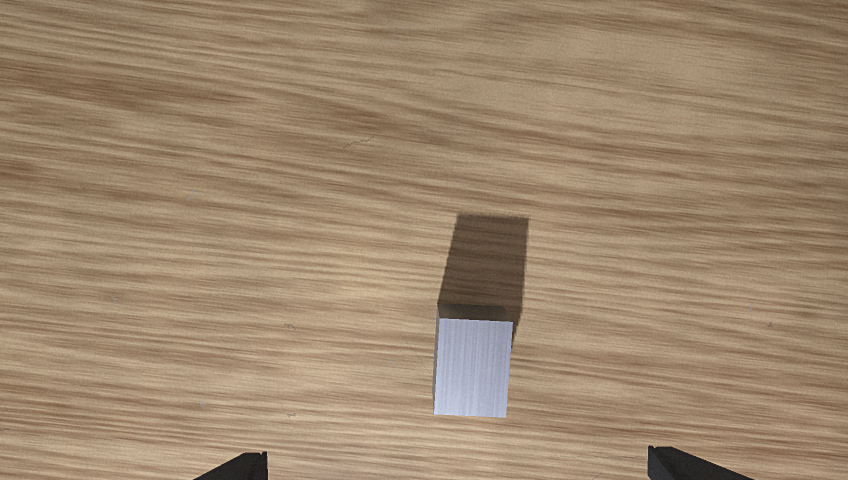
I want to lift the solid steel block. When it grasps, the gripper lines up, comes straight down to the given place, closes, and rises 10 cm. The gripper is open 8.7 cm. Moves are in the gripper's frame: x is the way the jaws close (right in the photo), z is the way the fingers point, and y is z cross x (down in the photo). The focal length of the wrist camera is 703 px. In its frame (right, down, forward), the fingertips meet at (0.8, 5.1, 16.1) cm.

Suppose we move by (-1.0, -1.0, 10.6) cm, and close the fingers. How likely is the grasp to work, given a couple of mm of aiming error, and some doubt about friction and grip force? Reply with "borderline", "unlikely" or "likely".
unlikely
